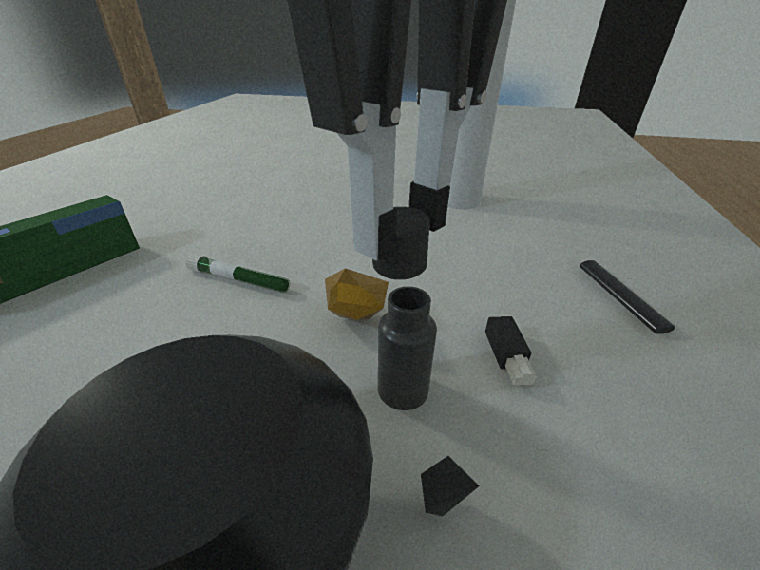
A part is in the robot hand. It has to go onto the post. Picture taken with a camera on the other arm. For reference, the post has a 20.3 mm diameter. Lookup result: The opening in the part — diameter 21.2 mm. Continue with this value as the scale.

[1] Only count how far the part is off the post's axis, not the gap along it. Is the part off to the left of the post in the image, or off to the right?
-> It's off to the left.
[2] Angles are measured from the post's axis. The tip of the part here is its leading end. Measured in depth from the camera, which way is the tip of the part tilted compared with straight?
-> Away from the camera
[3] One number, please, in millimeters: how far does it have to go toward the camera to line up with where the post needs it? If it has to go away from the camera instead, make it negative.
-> +7 mm
